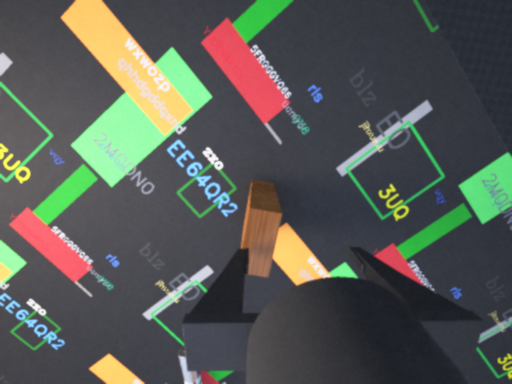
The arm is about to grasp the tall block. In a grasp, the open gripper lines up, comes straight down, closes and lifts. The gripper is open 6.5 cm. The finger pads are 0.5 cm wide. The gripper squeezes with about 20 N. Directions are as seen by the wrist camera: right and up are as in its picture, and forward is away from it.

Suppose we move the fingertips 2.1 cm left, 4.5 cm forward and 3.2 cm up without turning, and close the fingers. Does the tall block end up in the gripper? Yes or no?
Yes

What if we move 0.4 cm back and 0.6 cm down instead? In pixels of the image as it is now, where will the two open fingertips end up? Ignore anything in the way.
(249, 261) and (350, 260)

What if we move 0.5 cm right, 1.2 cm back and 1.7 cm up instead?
(257, 227) and (363, 225)
